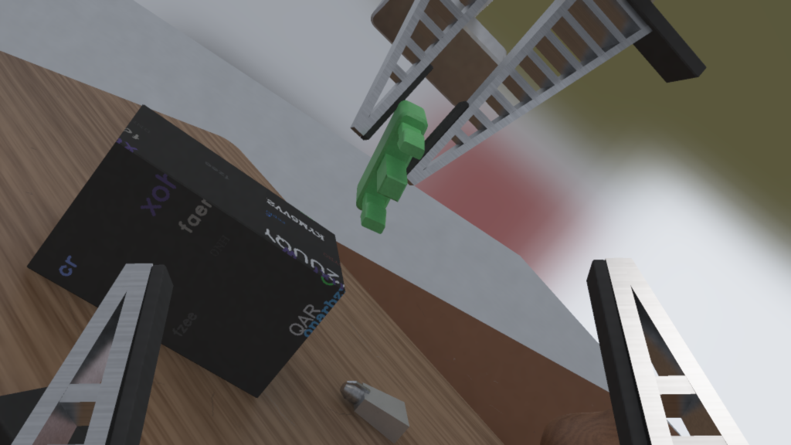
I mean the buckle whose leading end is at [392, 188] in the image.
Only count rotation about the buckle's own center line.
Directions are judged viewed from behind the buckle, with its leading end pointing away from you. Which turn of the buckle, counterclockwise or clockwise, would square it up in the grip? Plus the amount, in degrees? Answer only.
Counterclockwise, 19 degrees
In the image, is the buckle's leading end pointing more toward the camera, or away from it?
Toward
